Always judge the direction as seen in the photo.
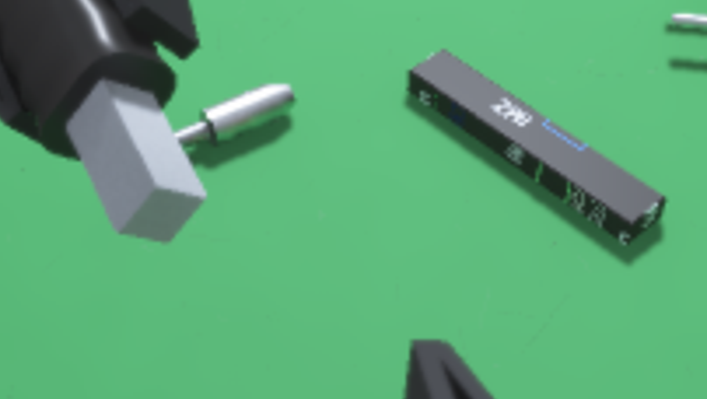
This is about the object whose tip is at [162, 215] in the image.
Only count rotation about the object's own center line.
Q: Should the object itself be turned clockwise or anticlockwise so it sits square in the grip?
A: Clockwise
